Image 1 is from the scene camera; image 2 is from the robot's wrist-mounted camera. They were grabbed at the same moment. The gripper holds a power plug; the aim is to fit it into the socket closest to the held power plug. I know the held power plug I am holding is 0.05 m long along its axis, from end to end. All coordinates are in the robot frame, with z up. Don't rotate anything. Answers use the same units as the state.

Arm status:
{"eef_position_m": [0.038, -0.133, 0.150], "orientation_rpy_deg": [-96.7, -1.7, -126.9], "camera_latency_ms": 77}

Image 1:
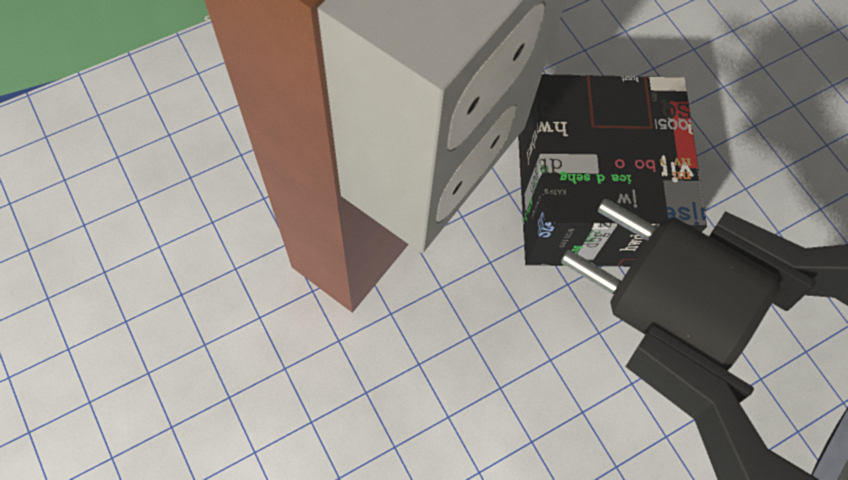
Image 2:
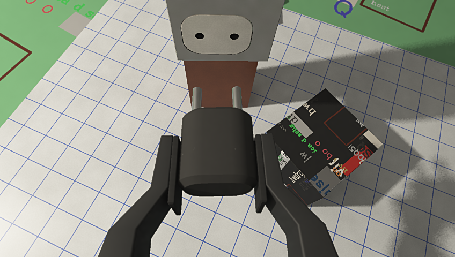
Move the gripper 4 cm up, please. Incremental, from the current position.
[0.000, 0.000, 0.040]
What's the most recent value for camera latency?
77 ms
